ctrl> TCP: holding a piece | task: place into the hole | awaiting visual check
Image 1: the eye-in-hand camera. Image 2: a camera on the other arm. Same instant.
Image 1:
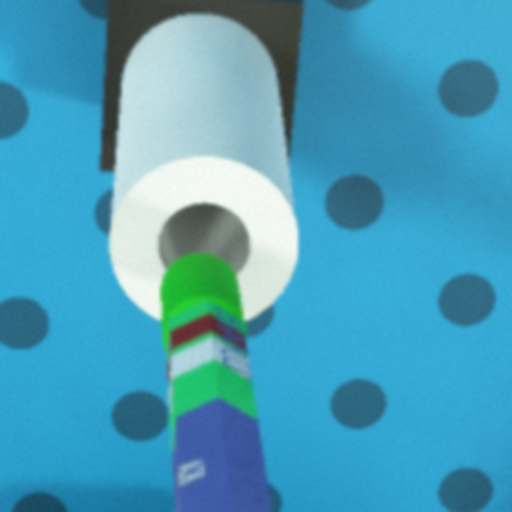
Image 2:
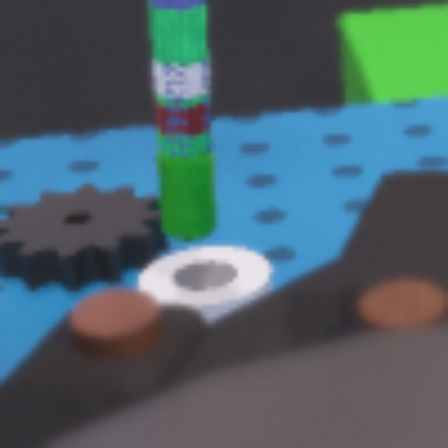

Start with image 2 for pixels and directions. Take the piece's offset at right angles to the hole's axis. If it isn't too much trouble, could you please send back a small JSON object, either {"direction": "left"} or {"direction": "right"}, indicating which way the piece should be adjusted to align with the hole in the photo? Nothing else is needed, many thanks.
{"direction": "right"}
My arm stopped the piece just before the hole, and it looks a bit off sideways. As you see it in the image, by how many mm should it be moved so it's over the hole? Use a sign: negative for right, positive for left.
-1.4 mm
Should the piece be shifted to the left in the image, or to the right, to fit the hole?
It should be shifted to the right.
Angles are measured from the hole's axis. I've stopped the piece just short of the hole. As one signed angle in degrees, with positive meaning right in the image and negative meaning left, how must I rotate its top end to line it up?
-3.8°
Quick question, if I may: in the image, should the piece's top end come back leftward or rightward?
It should come back 3.8° leftward.
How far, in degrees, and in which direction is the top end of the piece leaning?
3.8° to the right
